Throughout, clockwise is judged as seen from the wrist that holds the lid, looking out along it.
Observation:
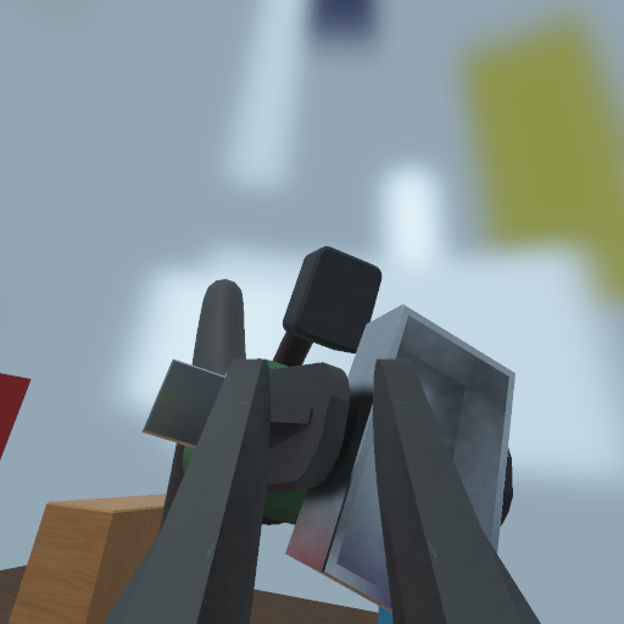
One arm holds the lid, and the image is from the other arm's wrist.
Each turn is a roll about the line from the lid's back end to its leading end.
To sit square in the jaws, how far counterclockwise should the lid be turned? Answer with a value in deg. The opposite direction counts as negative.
-10
